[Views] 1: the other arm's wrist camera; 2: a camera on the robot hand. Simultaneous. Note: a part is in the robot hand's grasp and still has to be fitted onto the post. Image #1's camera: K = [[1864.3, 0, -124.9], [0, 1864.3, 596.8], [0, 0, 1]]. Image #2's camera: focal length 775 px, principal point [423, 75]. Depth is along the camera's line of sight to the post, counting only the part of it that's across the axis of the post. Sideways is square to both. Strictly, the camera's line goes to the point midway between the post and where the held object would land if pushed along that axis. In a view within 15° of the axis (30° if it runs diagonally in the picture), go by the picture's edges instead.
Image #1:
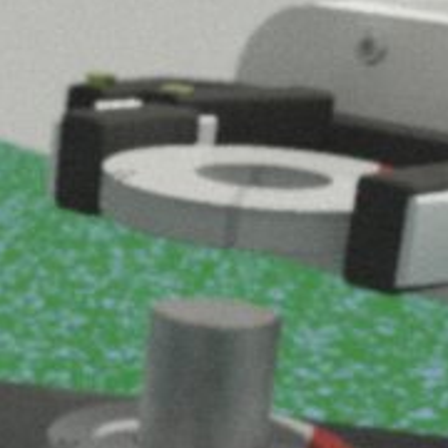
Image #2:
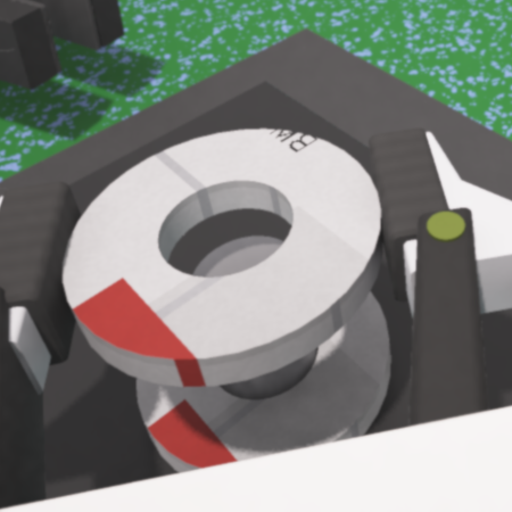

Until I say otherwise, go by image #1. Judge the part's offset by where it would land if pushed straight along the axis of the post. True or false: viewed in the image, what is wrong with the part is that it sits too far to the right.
True
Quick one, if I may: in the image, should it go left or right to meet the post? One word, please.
left
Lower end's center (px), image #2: [233, 254]
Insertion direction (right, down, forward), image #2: [0.04, 0.82, 0.57]
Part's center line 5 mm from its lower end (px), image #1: [263, 179]
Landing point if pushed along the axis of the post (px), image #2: [248, 310]
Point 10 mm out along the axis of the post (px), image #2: [235, 231]
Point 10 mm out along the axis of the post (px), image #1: [225, 238]
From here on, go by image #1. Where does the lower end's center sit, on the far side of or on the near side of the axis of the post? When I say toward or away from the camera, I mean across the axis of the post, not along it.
Far side
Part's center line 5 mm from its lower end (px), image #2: [227, 227]
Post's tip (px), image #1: [216, 314]
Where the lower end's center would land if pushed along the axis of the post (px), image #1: [247, 308]
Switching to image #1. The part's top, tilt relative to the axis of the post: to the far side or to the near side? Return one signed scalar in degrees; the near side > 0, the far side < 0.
0
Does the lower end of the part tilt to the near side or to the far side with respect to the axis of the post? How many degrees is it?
0°
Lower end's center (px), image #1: [258, 218]
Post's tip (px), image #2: [246, 277]
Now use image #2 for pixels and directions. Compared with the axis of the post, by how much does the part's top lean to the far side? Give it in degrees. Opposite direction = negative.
1
